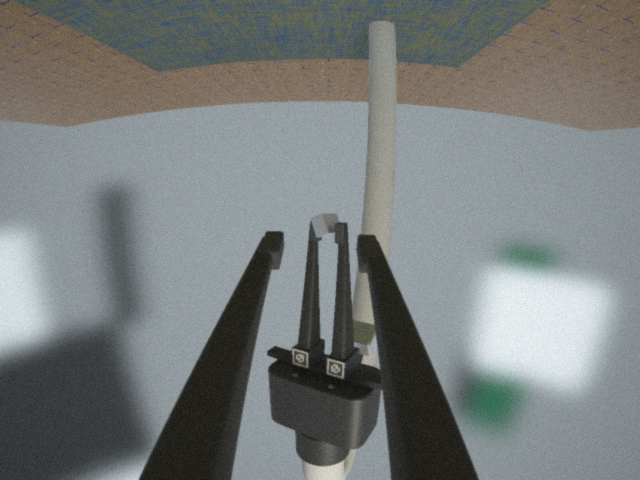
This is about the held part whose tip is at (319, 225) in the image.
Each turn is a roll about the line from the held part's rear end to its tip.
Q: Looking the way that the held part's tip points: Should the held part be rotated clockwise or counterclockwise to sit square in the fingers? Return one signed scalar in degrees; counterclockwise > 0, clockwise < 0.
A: +23
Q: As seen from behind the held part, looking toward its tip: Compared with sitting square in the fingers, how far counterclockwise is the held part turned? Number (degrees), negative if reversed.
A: -23
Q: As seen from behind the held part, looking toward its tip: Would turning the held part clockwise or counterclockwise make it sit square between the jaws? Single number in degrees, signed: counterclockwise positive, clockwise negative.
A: +23
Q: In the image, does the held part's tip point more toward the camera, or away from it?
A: toward
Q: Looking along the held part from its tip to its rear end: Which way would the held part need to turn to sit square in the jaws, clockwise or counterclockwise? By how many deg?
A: 23° clockwise
